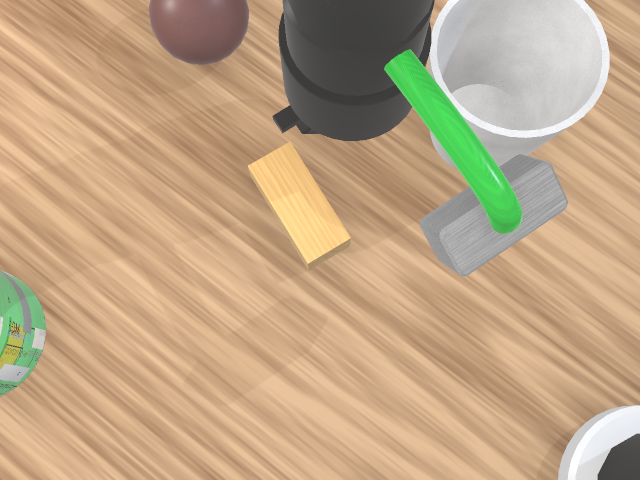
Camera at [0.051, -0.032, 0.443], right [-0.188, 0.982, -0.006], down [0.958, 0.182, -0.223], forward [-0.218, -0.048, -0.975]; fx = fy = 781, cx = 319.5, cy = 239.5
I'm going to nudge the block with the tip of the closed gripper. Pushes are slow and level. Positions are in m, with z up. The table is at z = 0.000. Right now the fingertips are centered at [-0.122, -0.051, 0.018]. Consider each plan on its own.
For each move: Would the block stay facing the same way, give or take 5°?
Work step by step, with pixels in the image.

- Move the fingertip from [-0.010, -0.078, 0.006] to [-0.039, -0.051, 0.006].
Center of mass: [299, 206]
Path: [264, 295] to [321, 253]
Looking along the push, its line passes 0.029 m right of the center of mass.
Pushing on the right turns it counterclockwise.
Answer: No

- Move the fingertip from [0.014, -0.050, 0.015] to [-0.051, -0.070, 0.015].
Center of mass: [299, 206]
Path: [305, 344] to [292, 224]
Looking along the push, its line passes 0.005 m left of the center of mass.
The fingertip meets that side 65° from head-on, so it slides along it, and the force ends up right of the center of mass.
That turns it counterclockwise.
Answer: No

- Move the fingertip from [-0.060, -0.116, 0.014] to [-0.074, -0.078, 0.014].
Center of mass: [299, 206]
Path: [217, 194] to [286, 183]
Looking along the push, its line passes 0.014 m left of the center of mass.
Pushing on the left turns it clockwise.
Answer: No
